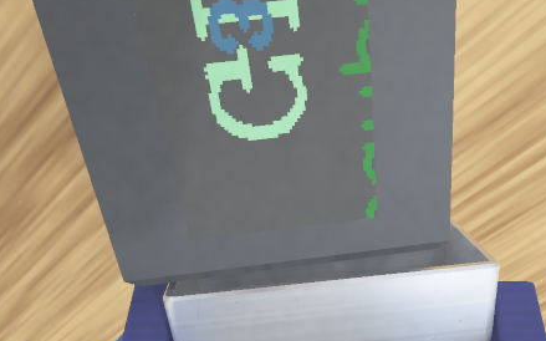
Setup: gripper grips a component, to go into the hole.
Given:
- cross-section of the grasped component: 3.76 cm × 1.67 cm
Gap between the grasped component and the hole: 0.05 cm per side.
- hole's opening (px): [326, 252]
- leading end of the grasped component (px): [288, 247]
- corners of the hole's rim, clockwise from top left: [190, 244], [447, 219], [490, 260], [172, 294]
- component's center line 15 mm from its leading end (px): [270, 121]
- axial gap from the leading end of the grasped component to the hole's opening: 1.7 mm
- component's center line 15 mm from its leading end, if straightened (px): [273, 121]
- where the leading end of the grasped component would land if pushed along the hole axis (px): [289, 260]
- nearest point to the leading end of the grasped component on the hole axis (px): [325, 239]

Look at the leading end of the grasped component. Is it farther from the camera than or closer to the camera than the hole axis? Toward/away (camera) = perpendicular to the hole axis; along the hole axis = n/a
closer

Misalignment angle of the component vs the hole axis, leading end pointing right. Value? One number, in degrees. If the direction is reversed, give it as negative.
1

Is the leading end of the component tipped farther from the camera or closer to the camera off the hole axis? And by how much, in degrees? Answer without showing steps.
1° closer

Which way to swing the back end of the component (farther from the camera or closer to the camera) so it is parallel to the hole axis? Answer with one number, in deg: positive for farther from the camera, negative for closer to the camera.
-1
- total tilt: 2°
